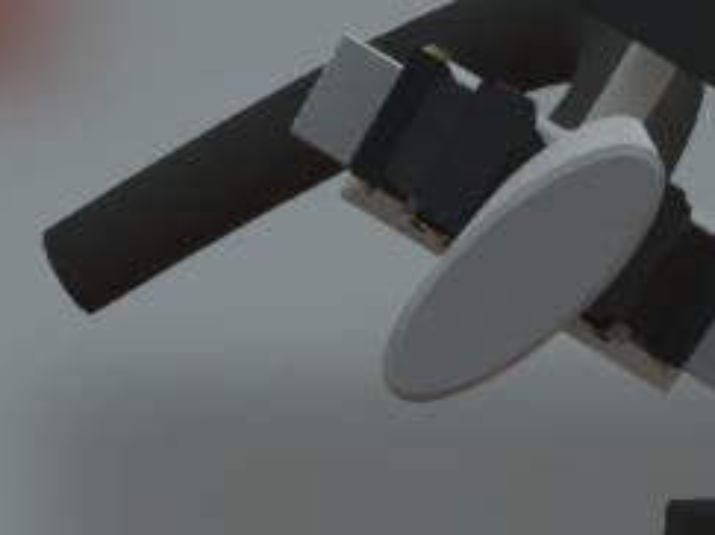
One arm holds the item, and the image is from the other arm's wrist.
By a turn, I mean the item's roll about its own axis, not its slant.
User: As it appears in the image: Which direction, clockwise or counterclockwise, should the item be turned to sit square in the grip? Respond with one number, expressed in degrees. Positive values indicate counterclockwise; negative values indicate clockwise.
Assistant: 18
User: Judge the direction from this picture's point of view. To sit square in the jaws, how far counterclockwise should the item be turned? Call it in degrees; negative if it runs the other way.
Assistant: 18
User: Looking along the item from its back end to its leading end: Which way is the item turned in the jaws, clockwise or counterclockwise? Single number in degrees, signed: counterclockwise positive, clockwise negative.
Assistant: 18
